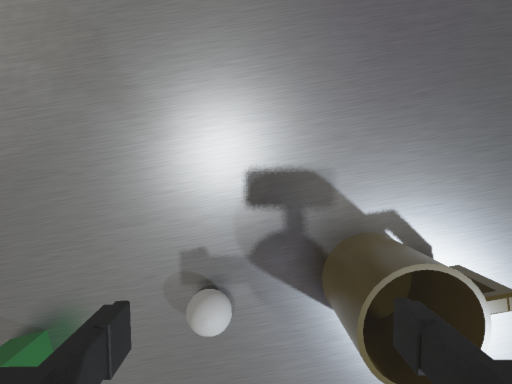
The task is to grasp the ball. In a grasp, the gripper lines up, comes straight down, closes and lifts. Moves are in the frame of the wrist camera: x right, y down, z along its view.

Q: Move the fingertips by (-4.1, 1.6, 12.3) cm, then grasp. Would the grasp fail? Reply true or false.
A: true

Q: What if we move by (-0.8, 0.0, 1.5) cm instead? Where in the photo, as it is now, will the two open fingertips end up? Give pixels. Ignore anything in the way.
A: (126, 311) and (361, 308)

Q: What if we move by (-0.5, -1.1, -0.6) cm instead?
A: (111, 302) and (387, 299)

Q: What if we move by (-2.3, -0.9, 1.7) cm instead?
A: (94, 289) and (326, 287)

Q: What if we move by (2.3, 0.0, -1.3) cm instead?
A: (181, 339) and (469, 335)

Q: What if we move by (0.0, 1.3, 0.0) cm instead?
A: (131, 358) and (393, 355)

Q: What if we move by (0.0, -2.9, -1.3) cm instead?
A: (117, 259) and (407, 257)

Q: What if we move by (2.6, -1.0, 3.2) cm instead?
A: (208, 278) and (418, 276)
